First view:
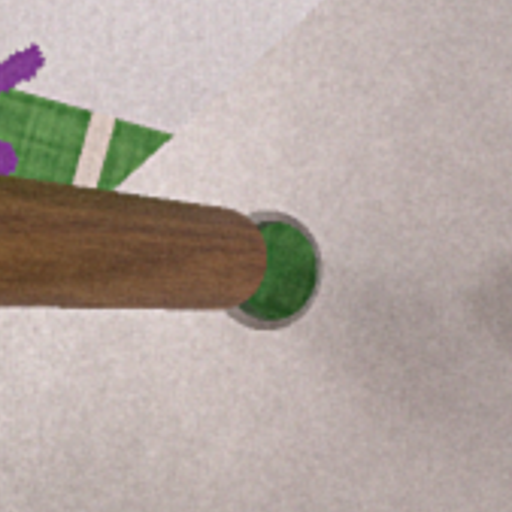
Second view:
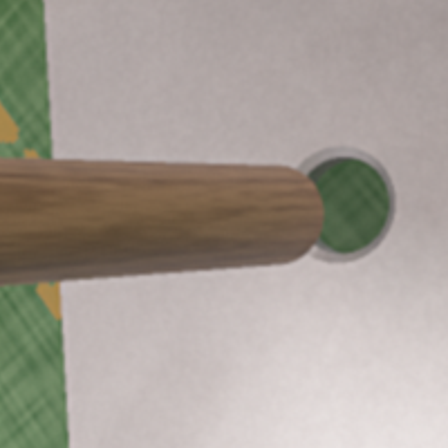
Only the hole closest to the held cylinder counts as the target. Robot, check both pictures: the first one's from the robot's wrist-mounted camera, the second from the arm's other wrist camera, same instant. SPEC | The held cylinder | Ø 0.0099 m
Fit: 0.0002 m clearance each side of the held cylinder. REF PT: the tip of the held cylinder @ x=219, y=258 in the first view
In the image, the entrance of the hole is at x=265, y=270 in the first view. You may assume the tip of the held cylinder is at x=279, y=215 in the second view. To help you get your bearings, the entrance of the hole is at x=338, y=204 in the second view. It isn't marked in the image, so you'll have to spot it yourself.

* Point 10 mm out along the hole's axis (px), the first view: x=221, y=267
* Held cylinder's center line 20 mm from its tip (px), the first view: x=130, y=251
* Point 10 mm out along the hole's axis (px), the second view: x=298, y=199
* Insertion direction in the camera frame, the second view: [0.62, 0.03, 0.79]
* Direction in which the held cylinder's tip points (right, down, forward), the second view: [0.65, -0.04, 0.76]
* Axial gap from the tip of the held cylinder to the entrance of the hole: 13.7 mm
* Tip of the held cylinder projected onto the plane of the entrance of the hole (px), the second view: x=334, y=222
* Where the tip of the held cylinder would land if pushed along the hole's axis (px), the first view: x=281, y=263

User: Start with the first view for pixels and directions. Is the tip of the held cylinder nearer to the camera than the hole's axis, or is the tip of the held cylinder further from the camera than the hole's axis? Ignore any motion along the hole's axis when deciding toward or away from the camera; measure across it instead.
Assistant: Nearer

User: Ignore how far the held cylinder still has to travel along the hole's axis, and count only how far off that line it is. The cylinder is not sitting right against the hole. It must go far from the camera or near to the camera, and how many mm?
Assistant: Far from the camera, by 1.7 mm.

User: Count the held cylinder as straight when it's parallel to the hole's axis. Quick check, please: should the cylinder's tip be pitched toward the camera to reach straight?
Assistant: Yes

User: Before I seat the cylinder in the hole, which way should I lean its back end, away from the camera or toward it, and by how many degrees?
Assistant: Away from the camera, by 5 degrees.

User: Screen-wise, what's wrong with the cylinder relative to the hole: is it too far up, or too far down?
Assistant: It's too far up on the screen.

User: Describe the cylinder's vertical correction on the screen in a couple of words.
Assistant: Move it down

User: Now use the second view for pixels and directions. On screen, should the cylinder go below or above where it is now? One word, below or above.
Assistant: above

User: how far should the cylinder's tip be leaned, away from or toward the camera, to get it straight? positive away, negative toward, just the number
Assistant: +2°

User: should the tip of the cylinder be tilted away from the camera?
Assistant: yes
